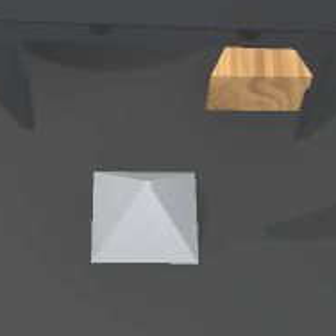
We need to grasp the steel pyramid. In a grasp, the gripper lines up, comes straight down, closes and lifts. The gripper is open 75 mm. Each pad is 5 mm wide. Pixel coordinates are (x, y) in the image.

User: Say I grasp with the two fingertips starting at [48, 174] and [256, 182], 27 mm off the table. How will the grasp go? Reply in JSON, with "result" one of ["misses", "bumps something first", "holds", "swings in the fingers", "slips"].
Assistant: {"result": "misses"}
